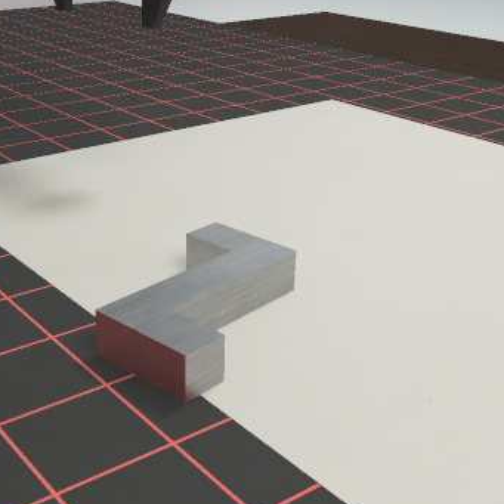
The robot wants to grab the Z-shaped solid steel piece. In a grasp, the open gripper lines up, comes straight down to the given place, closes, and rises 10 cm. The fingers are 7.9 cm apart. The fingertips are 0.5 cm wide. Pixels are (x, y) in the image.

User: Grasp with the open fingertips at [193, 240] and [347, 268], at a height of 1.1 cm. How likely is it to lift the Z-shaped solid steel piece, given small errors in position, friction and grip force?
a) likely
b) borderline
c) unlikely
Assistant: c
